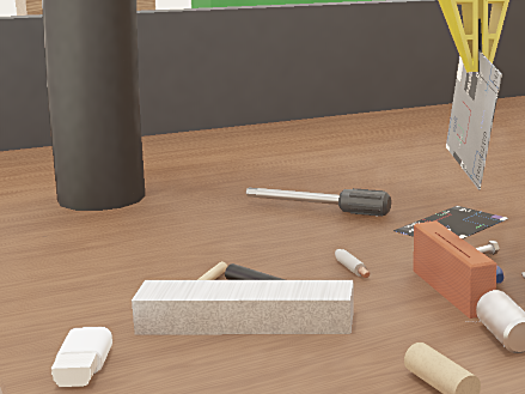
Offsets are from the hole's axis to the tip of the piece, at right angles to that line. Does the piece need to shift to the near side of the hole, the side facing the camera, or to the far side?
near

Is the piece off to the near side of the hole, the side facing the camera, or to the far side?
far

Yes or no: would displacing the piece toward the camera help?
Yes

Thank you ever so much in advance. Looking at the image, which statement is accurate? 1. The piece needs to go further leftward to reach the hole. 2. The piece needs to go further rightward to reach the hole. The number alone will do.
1

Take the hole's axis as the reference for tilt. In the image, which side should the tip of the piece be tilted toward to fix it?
Right

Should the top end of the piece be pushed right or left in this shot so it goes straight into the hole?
Left.

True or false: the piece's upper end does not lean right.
false

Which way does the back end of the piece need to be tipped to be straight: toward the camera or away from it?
The back end needs to be tipped away from the camera.
